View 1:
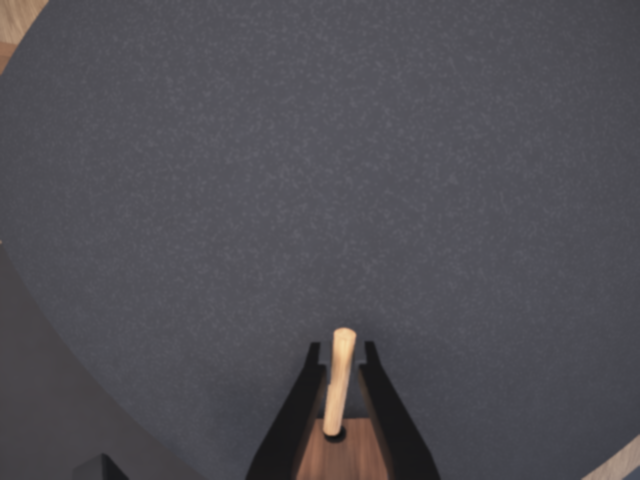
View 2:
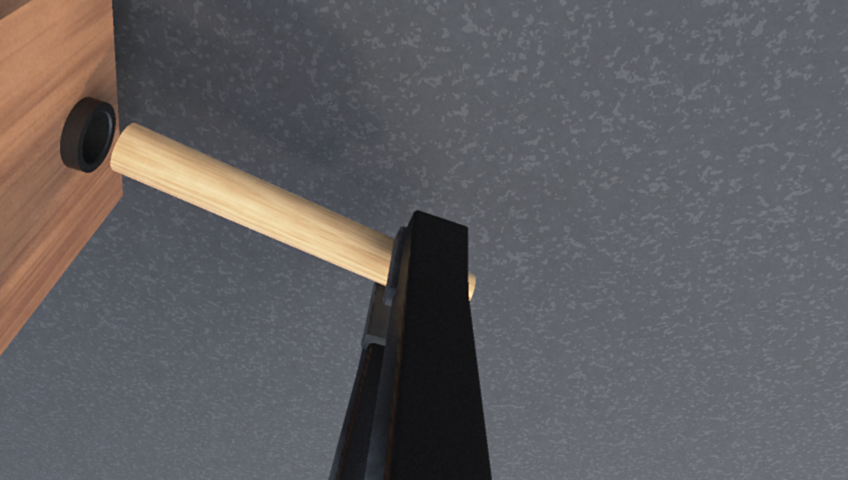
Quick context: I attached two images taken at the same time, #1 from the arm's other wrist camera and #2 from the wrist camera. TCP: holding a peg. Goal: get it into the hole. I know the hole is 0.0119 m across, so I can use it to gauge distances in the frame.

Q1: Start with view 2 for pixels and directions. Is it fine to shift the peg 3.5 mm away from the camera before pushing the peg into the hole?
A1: No. Tilt the peg's back end 6.2 deg up in the image and 2.7 deg toward the camera, pivoting on its tip. Then make that move, and guide it straight in.
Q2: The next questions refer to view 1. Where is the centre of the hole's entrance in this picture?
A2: (335, 432)
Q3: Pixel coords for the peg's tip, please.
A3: (331, 428)
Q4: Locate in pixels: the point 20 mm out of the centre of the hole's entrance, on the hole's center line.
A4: (334, 414)
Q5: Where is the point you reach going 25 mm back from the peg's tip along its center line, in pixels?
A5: (334, 407)
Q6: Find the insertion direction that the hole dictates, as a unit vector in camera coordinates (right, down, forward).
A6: [0.04, 0.96, 0.28]
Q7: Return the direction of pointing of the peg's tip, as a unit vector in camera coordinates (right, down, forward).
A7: [-0.06, 0.94, 0.33]
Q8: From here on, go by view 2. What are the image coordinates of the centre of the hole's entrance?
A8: (97, 138)
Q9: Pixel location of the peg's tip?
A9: (124, 146)
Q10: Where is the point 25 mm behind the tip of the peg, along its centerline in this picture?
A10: (234, 194)
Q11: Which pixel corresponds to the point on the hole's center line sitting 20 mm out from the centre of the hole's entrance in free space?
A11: (188, 167)
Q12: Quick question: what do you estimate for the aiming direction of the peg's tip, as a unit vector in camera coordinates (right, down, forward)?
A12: [-0.89, -0.40, -0.22]
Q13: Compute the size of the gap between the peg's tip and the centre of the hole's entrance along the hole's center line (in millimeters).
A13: 7.1 mm
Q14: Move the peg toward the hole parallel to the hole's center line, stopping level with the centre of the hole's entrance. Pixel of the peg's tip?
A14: (90, 135)
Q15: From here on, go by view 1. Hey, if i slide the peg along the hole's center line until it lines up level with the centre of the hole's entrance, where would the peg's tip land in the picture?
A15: (331, 434)
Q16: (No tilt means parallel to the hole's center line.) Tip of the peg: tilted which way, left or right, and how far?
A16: 6.2° to the left
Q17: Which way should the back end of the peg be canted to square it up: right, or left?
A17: It should be canted left.
